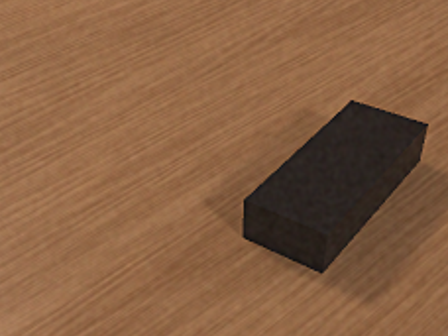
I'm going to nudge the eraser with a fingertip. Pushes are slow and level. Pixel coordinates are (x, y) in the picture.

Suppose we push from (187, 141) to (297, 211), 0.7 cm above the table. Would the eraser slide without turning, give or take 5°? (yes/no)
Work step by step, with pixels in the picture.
In the picture, it goes mostly right.
The center of mass is at (338, 179).
The push's line passes below the center of mass.
Pushing right, below the center of mass, turns it counterclockwise.
Answer: no
